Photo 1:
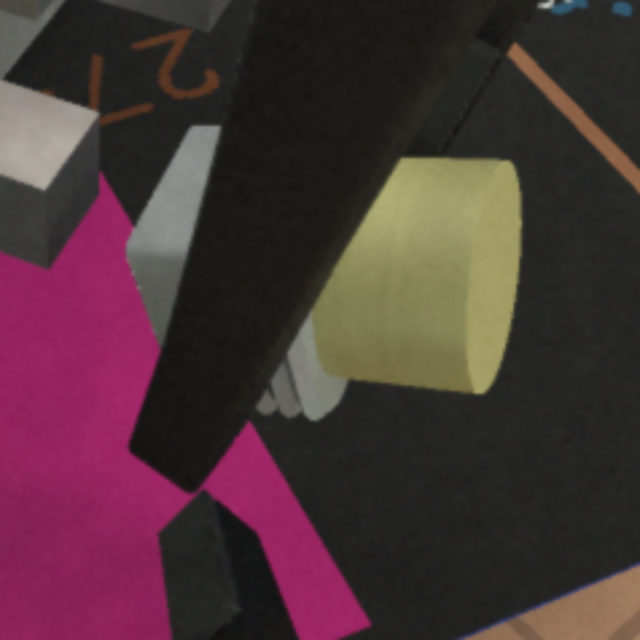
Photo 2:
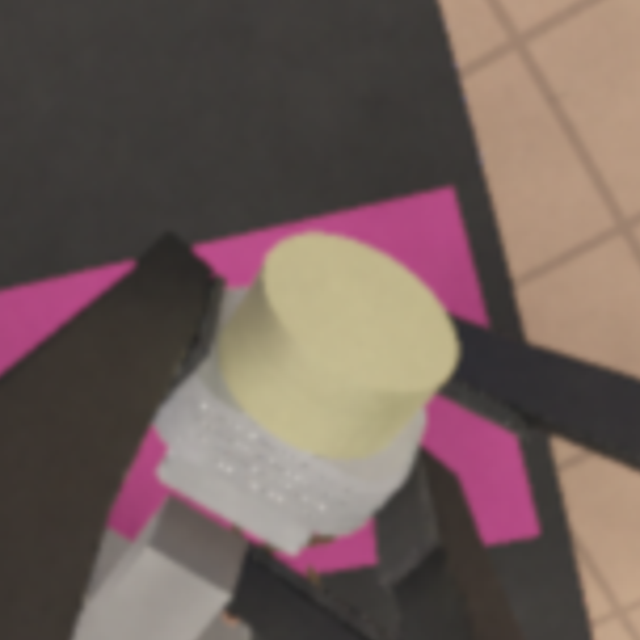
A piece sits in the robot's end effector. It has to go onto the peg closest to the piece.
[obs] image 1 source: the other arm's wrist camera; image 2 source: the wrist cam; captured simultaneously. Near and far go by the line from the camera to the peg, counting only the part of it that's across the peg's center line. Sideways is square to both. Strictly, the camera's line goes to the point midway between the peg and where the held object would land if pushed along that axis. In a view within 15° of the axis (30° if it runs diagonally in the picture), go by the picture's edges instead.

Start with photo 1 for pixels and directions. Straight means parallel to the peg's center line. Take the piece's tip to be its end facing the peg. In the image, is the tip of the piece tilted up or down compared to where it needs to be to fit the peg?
down
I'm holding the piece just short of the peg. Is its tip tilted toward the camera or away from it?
Away from the camera.
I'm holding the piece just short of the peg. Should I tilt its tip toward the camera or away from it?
Toward the camera.
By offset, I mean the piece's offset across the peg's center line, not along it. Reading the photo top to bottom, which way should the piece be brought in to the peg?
Toward the top
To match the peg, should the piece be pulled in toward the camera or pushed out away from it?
Pulled in
